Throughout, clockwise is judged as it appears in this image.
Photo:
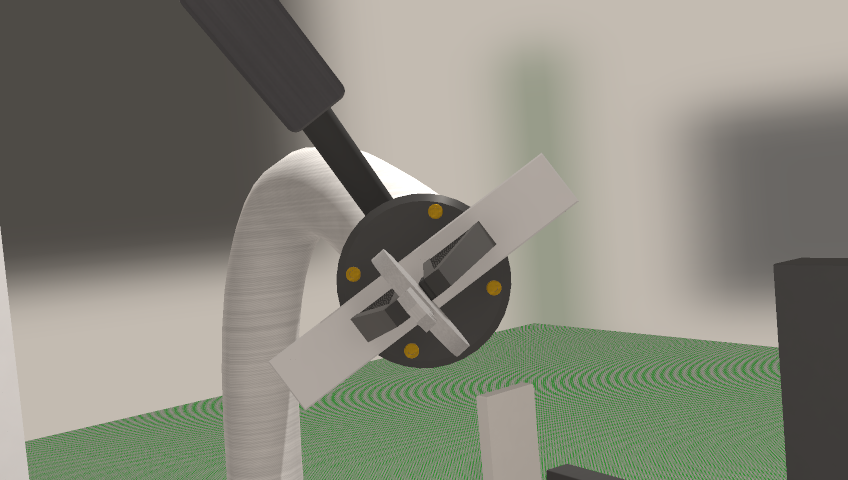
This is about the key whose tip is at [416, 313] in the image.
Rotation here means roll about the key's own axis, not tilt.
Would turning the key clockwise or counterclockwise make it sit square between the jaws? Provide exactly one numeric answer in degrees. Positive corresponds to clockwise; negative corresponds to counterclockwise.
4
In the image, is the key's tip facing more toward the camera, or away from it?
Toward
